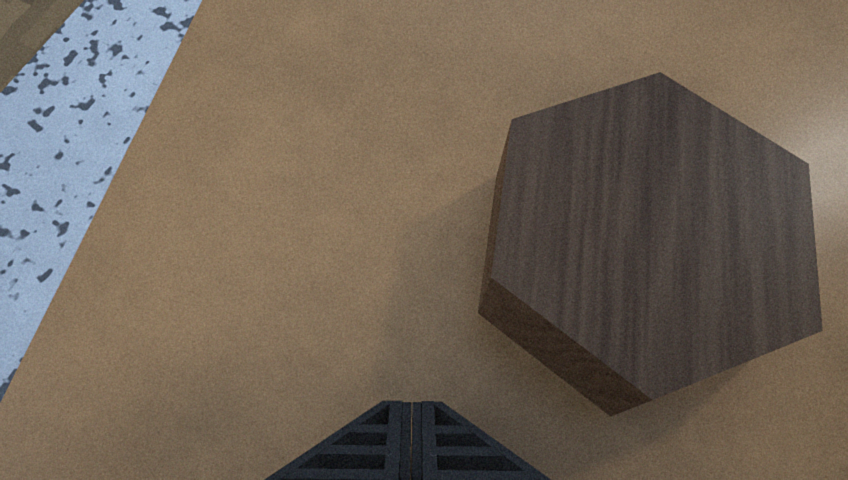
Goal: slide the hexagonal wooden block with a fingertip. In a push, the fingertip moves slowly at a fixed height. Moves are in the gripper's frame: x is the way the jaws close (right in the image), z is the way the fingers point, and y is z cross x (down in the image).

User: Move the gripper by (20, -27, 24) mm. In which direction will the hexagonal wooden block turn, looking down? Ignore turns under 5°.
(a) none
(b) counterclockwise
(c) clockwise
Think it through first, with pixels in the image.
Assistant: The push goes from (411, 432) to (501, 272).
In the image, it goes mostly up.
The center of mass is at (635, 241). Projected to the push's height, it's at (625, 253).
The push's line passes left of the center of mass.
Pushing up, left of the center of mass, turns it clockwise.
Answer: c

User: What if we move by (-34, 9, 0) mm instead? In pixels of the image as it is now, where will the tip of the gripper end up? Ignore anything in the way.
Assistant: (251, 466)
